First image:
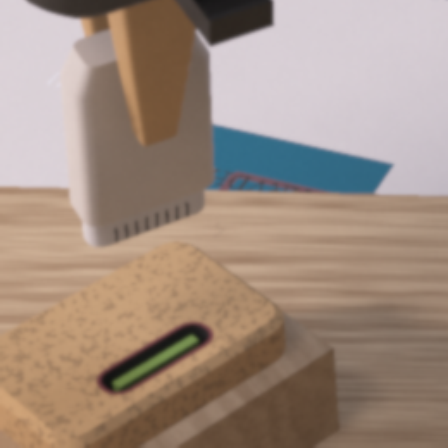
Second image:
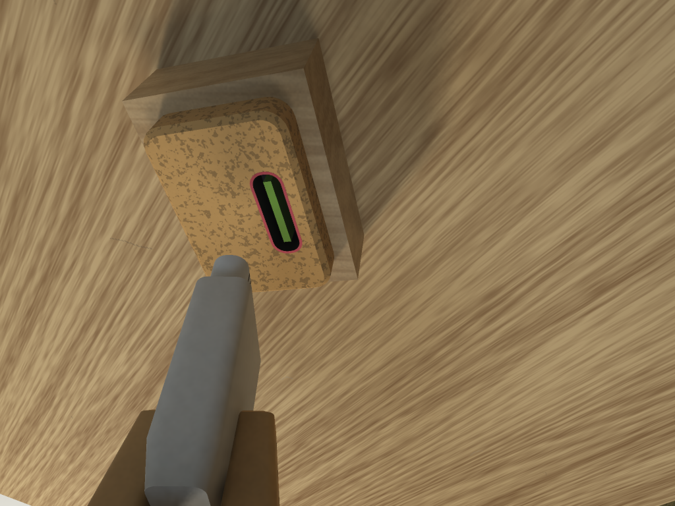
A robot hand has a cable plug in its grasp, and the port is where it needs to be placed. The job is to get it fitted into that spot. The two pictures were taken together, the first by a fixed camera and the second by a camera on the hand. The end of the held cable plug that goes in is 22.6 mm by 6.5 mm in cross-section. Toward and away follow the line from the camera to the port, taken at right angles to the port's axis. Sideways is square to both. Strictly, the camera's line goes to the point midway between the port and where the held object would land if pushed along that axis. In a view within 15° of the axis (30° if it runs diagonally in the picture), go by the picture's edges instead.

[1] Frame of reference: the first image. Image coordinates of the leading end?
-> [144, 219]
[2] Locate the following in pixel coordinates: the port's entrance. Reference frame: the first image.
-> [155, 357]
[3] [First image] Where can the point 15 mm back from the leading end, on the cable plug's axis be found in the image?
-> [141, 158]
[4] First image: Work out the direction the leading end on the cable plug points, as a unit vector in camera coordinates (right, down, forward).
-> [-0.09, 0.78, 0.62]
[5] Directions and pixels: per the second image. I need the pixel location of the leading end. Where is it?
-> [236, 297]
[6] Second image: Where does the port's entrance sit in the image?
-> [277, 214]
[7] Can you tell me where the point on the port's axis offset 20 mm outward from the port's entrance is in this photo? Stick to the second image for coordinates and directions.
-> [257, 267]
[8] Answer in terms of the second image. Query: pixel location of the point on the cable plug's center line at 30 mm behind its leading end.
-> [206, 434]
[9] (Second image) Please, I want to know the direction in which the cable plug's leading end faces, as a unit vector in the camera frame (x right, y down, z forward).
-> [0.01, -0.63, 0.77]
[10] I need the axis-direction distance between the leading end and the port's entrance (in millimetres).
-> 31 mm
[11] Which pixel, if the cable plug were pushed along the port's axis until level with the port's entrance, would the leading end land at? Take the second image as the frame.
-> [271, 209]
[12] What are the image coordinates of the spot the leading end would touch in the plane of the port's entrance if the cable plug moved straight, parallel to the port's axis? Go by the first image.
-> [160, 351]
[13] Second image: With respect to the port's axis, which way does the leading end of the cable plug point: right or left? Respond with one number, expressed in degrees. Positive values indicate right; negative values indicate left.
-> -6
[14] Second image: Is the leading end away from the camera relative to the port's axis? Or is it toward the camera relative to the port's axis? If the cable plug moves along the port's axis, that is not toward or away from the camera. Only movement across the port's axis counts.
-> toward
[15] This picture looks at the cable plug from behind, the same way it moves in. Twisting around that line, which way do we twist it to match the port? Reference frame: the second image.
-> Counterclockwise.
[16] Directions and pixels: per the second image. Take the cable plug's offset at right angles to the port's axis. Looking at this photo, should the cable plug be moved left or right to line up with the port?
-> It should be moved right.
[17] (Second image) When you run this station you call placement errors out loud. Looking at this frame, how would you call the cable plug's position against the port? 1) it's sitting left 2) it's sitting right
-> 1
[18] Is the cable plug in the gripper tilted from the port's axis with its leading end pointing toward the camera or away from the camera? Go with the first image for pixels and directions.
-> away
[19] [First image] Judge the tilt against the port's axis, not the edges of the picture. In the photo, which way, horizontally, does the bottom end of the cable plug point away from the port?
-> Left
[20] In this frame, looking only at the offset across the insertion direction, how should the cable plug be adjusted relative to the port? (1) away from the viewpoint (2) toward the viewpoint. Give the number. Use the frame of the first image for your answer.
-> 2
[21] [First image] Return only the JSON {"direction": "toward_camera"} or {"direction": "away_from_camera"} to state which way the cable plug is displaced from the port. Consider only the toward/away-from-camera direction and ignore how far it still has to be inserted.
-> {"direction": "away_from_camera"}
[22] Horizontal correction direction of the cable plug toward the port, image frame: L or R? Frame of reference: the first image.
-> L
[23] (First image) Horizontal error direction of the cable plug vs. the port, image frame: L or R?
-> R
